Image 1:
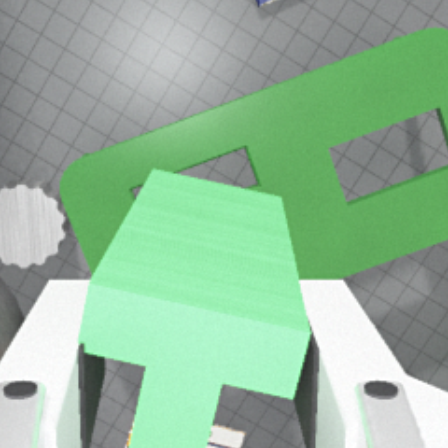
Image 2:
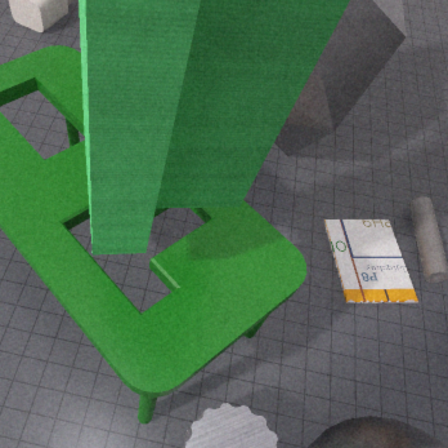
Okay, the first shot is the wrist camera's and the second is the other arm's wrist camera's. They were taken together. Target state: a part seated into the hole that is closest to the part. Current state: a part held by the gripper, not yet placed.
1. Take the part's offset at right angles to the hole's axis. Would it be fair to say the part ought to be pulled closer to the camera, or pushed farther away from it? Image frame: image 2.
pushed
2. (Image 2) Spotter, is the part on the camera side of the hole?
Yes
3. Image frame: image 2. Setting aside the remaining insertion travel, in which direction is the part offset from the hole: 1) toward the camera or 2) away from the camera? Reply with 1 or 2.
1
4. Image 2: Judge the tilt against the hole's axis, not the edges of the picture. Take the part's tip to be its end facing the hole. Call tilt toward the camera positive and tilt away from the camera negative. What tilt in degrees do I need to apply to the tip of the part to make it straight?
+4°
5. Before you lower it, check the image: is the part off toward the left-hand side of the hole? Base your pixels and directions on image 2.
No
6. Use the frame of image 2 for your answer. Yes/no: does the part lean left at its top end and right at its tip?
no
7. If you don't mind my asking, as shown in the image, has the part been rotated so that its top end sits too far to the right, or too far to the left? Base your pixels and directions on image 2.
Its top end sits 4° too far to the right.
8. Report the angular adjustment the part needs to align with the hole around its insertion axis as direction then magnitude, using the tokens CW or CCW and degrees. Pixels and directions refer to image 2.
CCW 32
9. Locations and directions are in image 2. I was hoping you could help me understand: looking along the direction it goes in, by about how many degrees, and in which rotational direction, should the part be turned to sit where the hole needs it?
32° counterclockwise
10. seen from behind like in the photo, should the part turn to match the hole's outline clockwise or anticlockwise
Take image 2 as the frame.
anticlockwise
